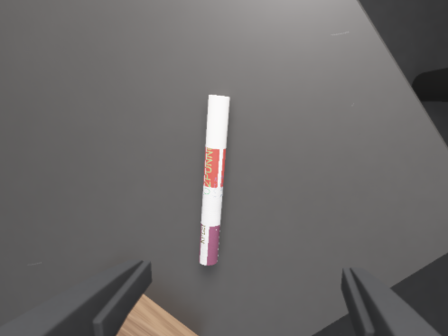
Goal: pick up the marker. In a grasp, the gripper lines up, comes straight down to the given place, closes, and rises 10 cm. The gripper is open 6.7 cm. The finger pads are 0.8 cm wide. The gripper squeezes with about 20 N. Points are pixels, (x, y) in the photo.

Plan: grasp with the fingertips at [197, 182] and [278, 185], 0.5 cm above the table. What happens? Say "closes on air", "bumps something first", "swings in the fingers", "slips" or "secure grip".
secure grip
